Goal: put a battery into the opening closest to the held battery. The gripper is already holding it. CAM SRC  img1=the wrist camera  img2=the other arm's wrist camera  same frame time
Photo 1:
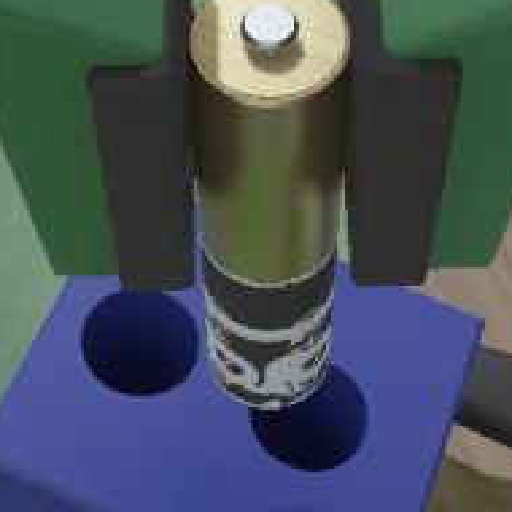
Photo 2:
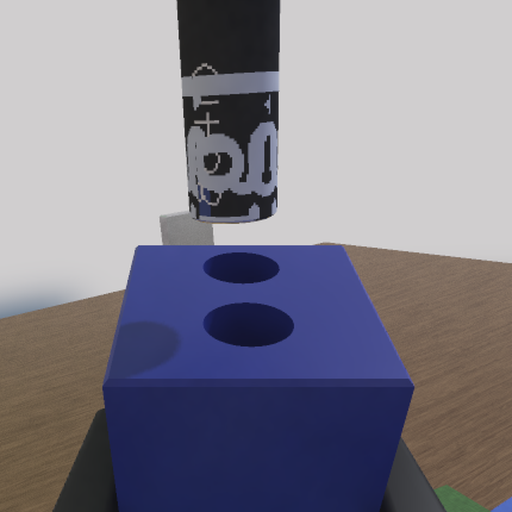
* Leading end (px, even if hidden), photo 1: [268, 354]
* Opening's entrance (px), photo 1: [308, 412]
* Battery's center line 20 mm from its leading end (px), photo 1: [269, 235]
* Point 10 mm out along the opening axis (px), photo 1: [327, 366]
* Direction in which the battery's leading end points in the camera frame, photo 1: [0.02, 0.61, 0.79]
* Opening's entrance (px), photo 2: [248, 323]
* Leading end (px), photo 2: [233, 215]
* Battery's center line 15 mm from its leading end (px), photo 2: [229, 68]
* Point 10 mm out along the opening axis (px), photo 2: [252, 245]
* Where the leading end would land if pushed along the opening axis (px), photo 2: [230, 304]
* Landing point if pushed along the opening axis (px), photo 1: [250, 410]
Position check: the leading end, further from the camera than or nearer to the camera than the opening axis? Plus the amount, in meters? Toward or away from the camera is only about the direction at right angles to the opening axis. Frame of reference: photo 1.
0.0019 m nearer
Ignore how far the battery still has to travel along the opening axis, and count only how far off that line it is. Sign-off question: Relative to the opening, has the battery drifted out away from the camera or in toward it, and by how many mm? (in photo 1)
In toward the camera, 1.9 mm
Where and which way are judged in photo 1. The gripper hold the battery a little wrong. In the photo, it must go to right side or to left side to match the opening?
Right side
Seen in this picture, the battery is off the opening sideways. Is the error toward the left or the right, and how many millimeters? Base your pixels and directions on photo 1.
Toward the left, 5.2 mm
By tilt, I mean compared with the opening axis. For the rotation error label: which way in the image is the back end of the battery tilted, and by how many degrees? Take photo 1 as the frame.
Left, 8°
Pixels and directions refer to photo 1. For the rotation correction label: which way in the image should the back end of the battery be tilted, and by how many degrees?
Right, 8°
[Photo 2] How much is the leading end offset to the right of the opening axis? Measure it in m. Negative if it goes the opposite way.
-0.0025
